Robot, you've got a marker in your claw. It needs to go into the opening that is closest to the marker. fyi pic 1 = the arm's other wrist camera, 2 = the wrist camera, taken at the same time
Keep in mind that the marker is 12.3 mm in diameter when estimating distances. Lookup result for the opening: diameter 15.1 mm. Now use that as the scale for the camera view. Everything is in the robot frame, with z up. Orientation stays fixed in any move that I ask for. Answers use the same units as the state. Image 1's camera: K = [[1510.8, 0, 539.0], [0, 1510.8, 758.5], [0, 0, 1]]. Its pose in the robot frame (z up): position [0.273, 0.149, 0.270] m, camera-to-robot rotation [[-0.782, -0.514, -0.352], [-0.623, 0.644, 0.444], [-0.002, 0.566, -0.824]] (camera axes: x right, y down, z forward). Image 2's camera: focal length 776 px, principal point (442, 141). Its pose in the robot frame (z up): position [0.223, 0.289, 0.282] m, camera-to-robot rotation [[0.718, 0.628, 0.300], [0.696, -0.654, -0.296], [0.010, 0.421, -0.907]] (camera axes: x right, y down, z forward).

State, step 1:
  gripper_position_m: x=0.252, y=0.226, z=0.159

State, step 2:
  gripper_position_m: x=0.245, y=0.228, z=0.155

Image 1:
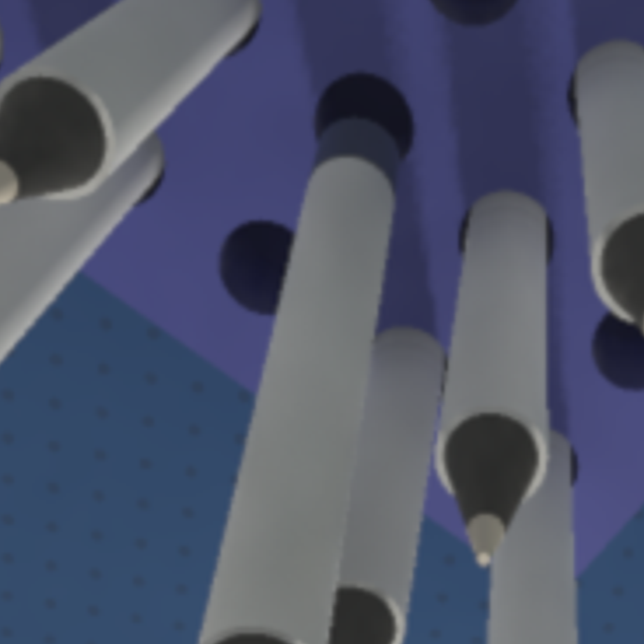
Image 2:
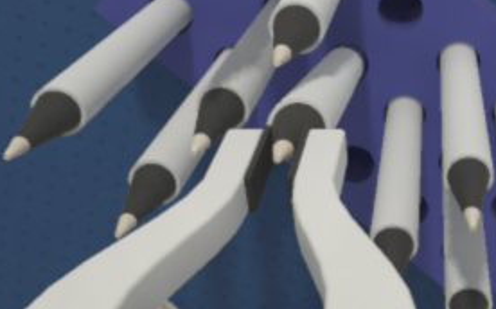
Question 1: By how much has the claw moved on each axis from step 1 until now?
x=-0.007, y=0.002, z=-0.004

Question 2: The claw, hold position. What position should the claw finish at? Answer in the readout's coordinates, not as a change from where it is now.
x=0.245, y=0.228, z=0.155
